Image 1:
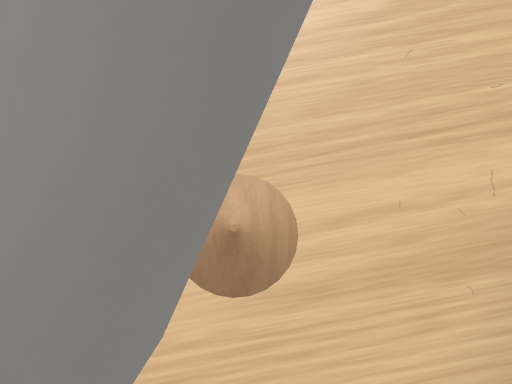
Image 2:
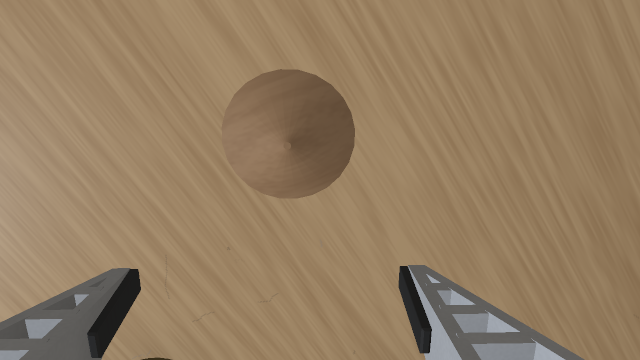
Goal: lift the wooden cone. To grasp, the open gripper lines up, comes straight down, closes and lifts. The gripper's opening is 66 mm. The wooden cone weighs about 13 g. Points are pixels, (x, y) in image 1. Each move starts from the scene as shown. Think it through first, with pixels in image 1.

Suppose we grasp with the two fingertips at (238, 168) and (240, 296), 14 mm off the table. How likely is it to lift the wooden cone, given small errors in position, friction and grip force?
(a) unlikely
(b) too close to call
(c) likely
Way in: clear.
The fingers overlap it by 4 mm from their tips.
They meet a corner or a slope.
That's too steep for friction to hold.
Answer: a

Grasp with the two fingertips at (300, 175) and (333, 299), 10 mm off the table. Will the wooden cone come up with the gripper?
Way in: clear.
Between the pads: nothing. They close 21 mm to the side of it.
Answer: No.
